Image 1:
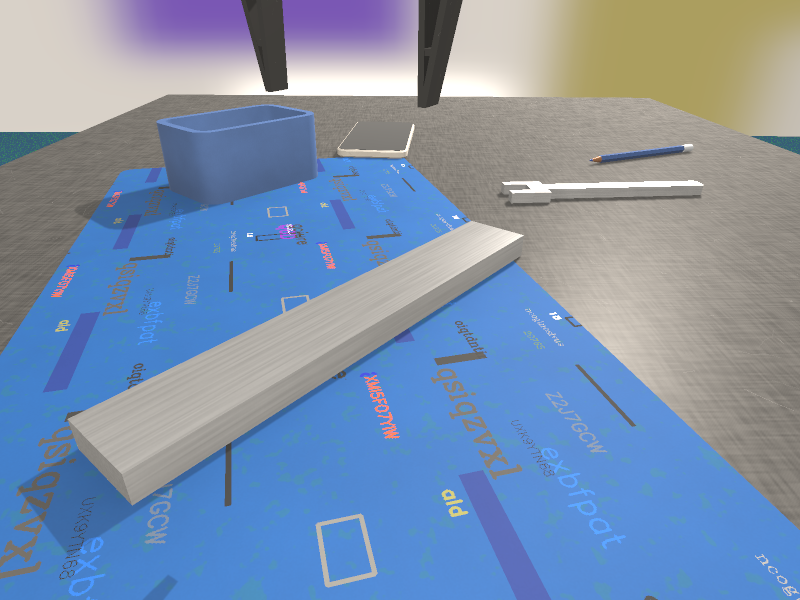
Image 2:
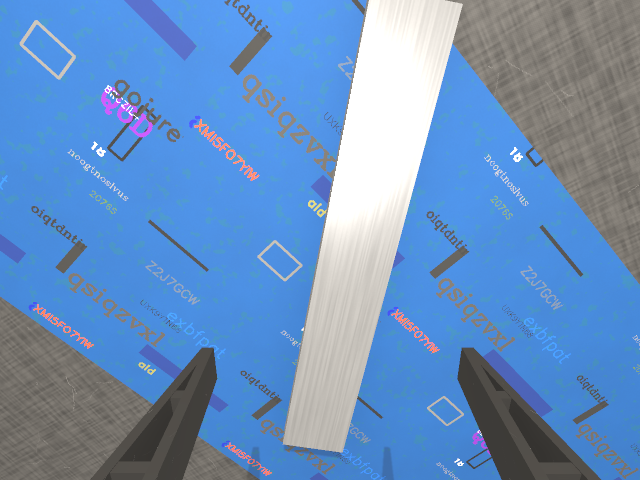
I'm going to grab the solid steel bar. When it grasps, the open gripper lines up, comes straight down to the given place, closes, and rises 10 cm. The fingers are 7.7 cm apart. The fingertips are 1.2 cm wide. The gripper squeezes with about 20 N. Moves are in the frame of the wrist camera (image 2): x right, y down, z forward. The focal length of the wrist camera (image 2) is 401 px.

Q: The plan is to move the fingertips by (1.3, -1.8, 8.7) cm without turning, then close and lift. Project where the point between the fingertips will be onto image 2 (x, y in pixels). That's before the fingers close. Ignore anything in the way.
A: (353, 278)

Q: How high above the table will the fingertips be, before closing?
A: 2.1 cm

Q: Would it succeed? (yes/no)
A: no

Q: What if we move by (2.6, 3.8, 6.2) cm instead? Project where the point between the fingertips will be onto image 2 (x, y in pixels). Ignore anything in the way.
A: (386, 402)

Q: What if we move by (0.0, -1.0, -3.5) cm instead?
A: (343, 369)

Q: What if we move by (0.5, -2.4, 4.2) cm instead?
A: (344, 275)

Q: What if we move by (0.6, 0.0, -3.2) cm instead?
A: (368, 405)
